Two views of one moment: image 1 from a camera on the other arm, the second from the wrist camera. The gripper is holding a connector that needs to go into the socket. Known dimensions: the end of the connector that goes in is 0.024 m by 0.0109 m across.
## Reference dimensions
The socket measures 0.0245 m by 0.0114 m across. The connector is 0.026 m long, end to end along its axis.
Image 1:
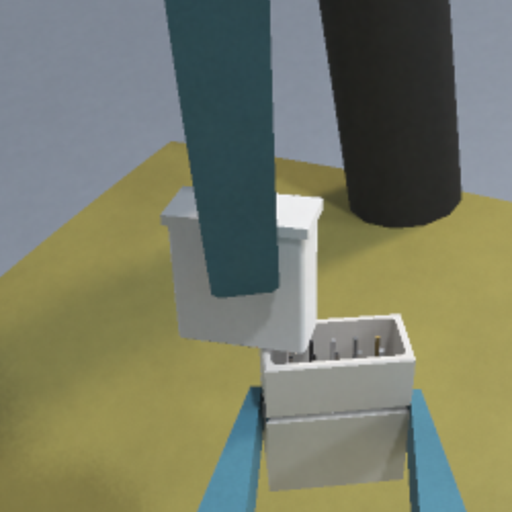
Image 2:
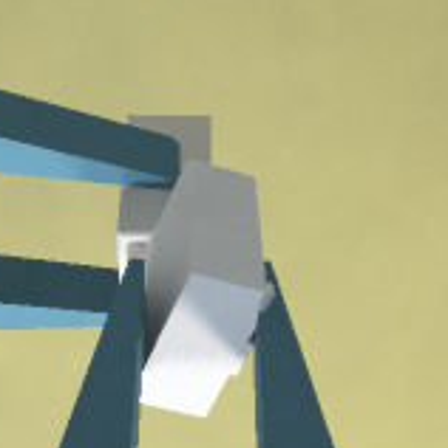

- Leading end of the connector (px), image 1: [248, 329]
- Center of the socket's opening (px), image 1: [335, 340]
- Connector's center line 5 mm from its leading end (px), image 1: [247, 307]
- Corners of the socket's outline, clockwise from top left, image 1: [265, 326], [394, 317], [407, 354], [271, 365]
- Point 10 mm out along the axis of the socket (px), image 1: [336, 295]
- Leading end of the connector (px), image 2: [194, 226]
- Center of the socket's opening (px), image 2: [164, 299]
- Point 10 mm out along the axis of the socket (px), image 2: [162, 344]
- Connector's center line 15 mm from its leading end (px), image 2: [196, 295]
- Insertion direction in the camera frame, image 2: [0.00, -0.67, 0.75]
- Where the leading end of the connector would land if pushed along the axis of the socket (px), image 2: [194, 224]
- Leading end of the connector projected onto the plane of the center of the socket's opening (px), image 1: [248, 331]
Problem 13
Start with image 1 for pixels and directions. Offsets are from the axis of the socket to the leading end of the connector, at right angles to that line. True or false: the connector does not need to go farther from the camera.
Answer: True
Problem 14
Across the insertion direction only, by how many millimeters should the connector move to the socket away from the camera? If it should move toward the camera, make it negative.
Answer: -3.0 mm
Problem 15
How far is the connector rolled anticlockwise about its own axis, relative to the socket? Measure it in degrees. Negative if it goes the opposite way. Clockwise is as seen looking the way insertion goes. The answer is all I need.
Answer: -20
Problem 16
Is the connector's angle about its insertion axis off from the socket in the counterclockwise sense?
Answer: No.
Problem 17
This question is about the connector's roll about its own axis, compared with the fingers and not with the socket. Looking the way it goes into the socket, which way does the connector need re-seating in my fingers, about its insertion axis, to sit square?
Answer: Counterclockwise
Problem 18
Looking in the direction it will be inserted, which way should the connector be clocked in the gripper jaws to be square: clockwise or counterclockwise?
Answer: Counterclockwise
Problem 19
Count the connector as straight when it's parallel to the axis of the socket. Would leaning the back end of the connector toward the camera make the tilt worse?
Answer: No
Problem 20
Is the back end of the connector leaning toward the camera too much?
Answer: No
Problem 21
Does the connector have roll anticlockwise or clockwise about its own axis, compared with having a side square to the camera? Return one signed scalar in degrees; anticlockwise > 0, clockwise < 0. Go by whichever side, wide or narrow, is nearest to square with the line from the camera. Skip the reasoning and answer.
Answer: -18
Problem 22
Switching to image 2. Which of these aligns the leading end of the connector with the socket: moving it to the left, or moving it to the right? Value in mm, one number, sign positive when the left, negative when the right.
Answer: 4.2
